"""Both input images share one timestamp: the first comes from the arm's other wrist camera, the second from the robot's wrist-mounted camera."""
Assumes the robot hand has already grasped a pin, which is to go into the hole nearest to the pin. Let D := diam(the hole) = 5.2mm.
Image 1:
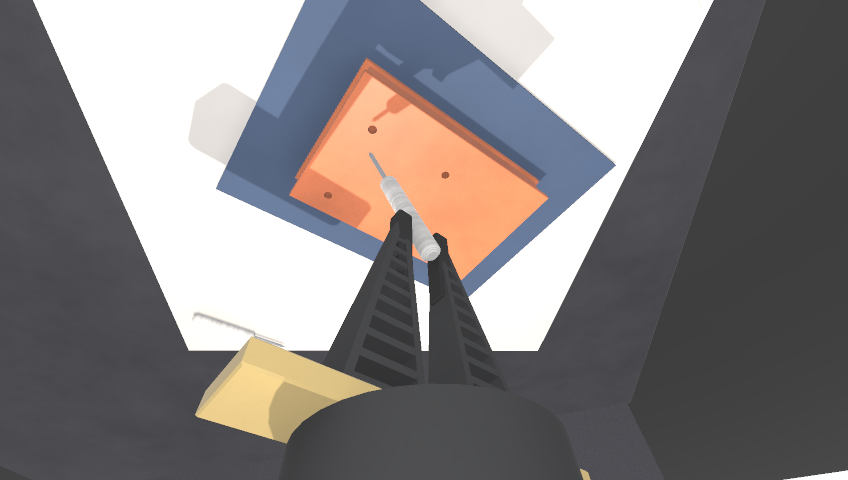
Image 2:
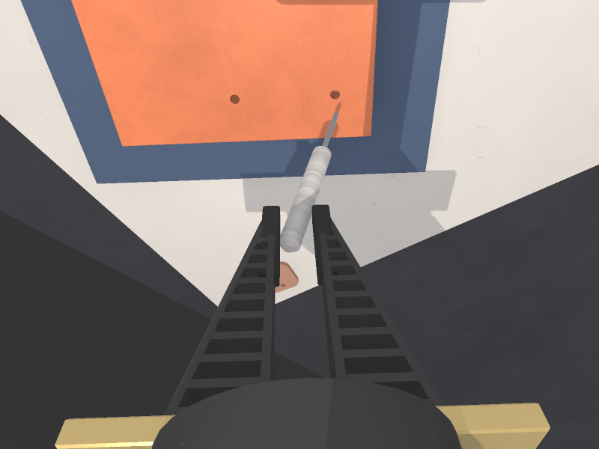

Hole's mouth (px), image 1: (372, 129)
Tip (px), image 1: (369, 152)
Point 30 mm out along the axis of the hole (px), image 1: (371, 154)
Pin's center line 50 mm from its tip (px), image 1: (400, 203)
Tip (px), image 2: (337, 111)
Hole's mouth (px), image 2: (335, 94)
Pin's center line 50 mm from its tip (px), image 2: (312, 179)
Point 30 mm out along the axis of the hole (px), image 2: (337, 118)
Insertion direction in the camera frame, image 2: [0.02, -0.61, 0.79]
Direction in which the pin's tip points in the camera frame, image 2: [0.26, -0.73, 0.64]
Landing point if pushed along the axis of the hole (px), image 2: (335, 91)
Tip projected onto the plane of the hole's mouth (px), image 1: (370, 131)
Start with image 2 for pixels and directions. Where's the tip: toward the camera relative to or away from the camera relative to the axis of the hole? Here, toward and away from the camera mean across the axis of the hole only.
Toward
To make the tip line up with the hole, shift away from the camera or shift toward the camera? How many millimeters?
Away, 1.6 mm
